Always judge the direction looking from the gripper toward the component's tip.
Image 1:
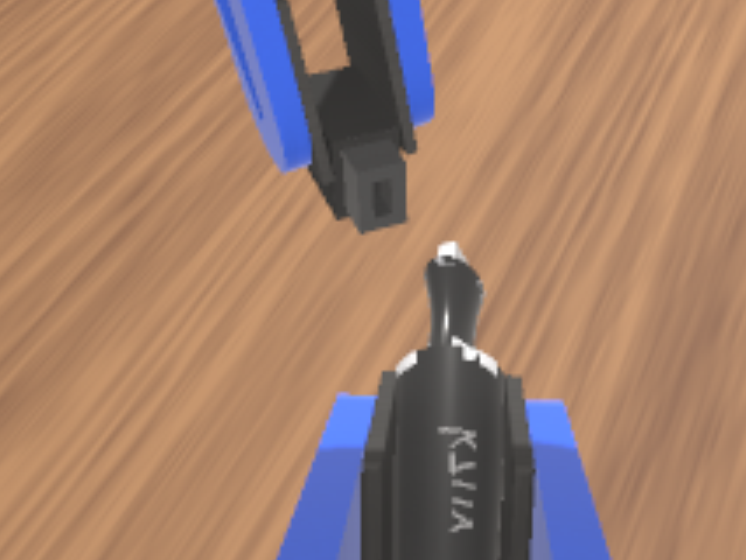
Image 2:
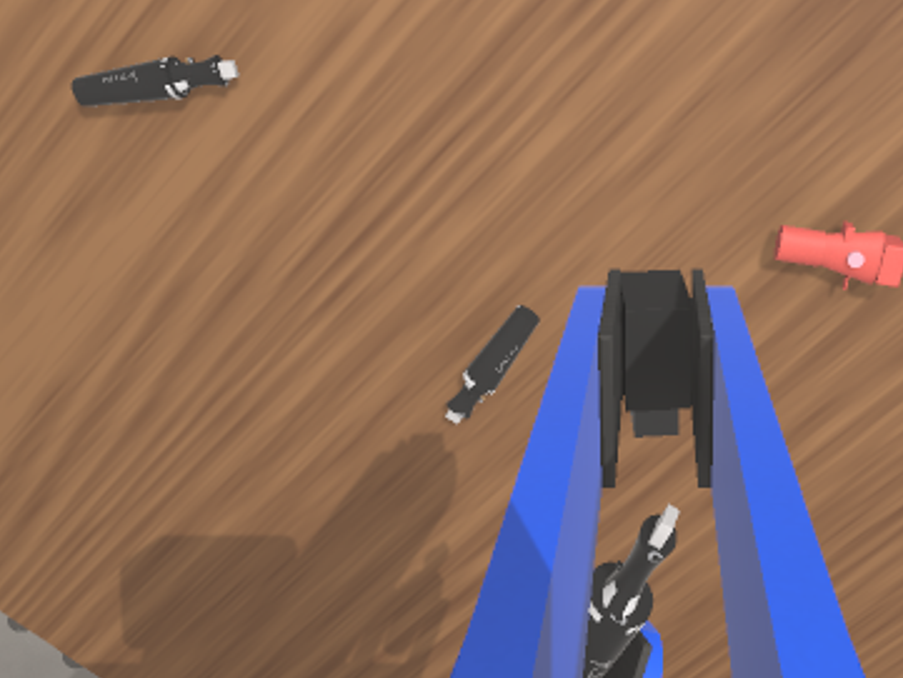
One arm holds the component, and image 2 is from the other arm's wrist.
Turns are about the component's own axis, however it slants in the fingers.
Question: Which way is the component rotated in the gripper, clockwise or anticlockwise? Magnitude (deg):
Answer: anticlockwise, 22°
